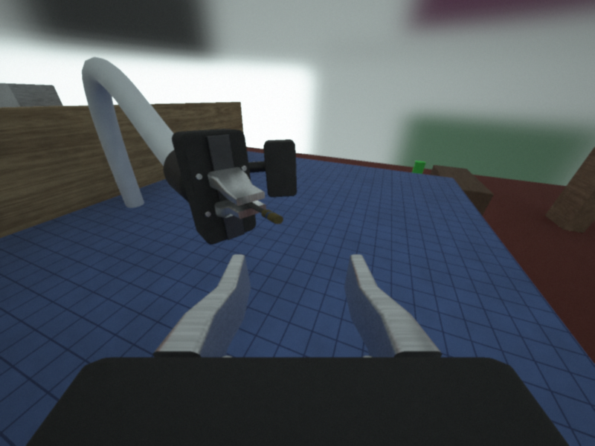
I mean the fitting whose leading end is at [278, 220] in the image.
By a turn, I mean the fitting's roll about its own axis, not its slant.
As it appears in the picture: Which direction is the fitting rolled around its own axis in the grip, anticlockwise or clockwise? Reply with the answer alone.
Clockwise
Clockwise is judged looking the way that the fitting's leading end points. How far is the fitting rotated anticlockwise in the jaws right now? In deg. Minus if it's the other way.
19
